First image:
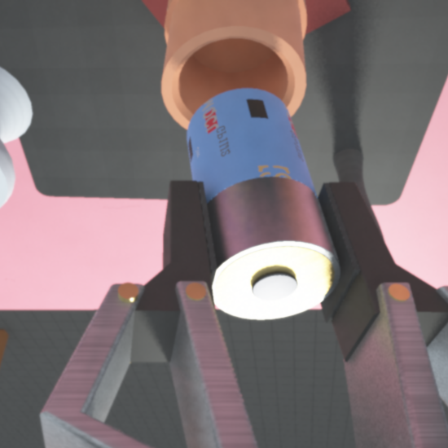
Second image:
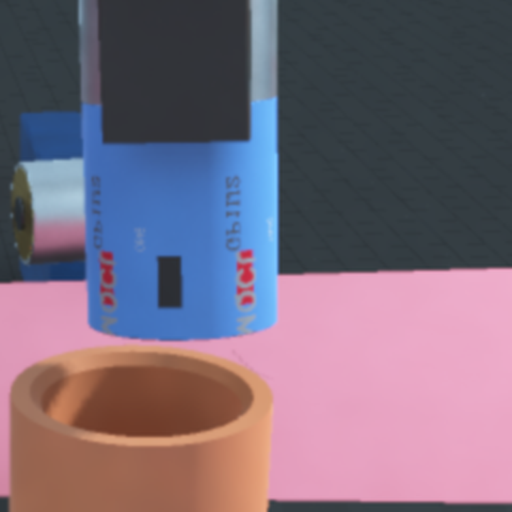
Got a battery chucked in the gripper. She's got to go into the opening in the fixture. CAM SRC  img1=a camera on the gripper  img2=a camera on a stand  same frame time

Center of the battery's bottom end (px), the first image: [238, 130]
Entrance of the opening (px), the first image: [231, 89]
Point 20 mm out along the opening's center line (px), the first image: [230, 130]
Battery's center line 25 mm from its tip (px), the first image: [250, 185]
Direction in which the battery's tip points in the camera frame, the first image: [-0.01, -0.75, 0.66]
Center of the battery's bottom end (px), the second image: [182, 322]
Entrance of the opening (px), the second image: [141, 392]
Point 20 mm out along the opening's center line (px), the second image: [144, 284]
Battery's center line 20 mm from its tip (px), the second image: [180, 208]
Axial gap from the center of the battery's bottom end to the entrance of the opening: 12.2 mm
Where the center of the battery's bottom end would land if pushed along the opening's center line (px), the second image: [179, 387]
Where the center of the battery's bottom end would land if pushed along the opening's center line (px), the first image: [238, 106]
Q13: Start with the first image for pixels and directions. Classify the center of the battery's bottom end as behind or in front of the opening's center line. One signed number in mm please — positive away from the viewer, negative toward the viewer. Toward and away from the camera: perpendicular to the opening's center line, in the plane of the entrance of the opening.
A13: 7.0
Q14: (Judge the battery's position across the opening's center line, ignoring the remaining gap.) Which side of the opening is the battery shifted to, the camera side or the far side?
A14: The far side, 7.0 mm.
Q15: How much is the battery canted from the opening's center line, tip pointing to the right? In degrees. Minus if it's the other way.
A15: -9.2
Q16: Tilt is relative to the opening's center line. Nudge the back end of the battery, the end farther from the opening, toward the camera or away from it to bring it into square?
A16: Away from it
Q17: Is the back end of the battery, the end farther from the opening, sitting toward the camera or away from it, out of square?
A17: Toward the camera
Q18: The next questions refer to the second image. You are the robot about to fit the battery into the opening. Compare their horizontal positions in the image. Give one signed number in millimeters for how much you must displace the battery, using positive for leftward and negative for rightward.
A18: +6.8 mm
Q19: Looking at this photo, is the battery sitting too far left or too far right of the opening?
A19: It's sitting too far right.
